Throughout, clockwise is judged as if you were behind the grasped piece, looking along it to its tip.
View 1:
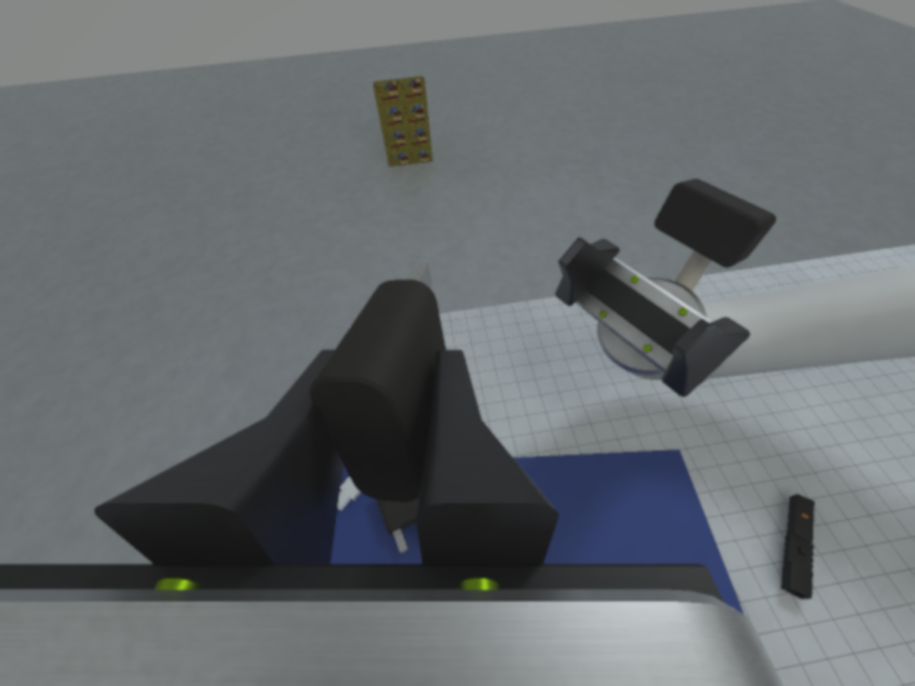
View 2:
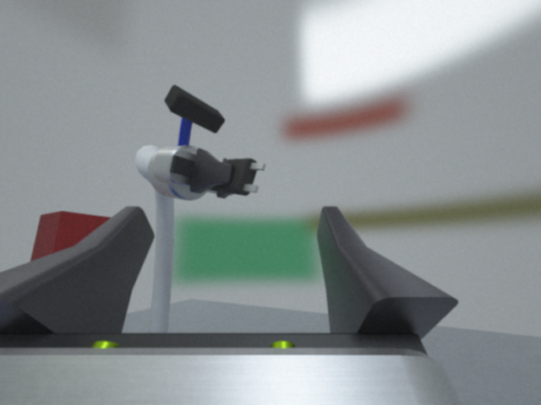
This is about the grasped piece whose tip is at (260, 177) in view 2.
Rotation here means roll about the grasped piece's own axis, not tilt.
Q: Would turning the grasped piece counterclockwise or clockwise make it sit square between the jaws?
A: clockwise
